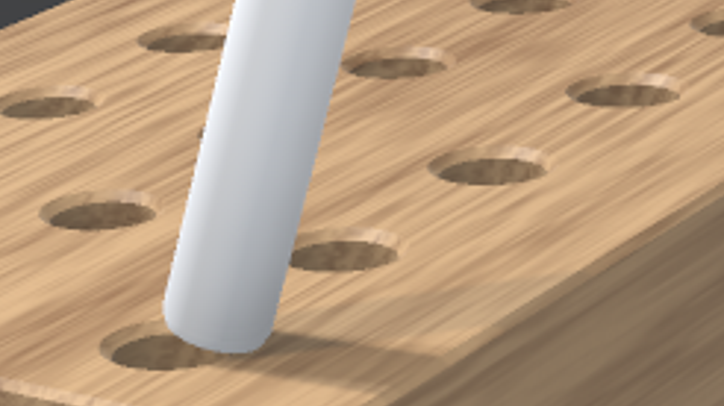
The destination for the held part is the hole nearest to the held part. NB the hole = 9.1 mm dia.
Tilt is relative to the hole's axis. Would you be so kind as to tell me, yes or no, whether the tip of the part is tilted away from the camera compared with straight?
Yes

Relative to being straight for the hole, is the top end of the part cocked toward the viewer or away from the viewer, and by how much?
Toward the viewer, 6°

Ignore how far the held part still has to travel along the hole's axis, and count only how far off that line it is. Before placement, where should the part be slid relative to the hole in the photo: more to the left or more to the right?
It should be slid more to the left.

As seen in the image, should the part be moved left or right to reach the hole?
Left

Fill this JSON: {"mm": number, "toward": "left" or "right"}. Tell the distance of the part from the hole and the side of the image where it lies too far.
{"mm": 3, "toward": "right"}

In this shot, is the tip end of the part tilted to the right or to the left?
It's tilted to the left.

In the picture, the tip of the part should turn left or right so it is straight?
right
